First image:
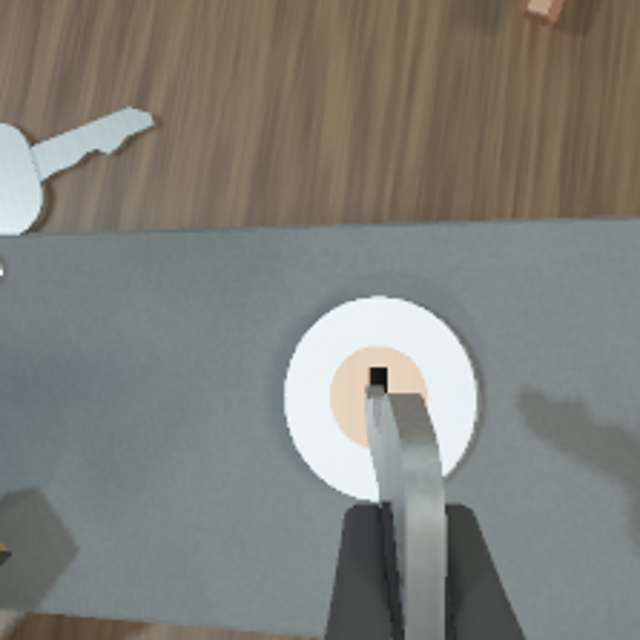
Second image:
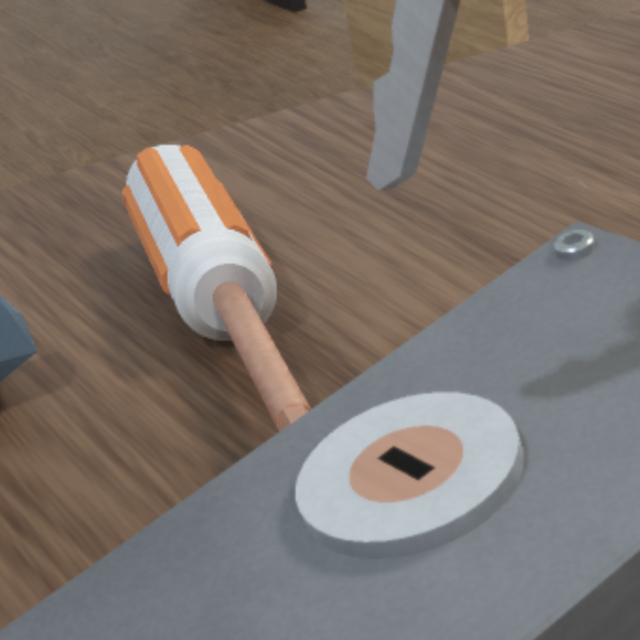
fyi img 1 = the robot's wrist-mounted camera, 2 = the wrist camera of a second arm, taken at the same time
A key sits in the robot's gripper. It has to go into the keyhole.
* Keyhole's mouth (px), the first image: (378, 397)
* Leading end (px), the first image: (373, 395)
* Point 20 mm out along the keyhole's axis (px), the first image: (327, 392)
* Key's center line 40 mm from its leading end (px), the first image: (424, 591)
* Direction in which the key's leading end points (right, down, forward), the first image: [0.00, -0.12, 0.99]
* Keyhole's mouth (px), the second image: (406, 463)
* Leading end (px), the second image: (380, 183)
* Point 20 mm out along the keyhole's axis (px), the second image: (343, 299)
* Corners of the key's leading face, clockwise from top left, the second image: (366, 178), (381, 176), (394, 188), (378, 190)
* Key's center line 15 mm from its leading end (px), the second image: (417, 28)
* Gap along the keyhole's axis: 28.1 mm
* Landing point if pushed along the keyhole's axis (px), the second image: (461, 424)
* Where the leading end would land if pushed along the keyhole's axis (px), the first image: (439, 401)

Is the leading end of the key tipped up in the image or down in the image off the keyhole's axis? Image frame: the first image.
Up

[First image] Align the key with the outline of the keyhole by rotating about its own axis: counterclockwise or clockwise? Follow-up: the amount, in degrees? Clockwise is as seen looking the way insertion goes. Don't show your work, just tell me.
Counterclockwise, 2.5°

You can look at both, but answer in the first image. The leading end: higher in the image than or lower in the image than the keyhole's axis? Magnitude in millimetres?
Lower, 0.6 mm

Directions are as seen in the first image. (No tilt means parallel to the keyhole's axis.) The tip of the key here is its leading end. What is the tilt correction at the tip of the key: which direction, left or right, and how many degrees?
Right, 19.9°

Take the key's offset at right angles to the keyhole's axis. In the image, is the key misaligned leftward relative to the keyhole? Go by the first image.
No
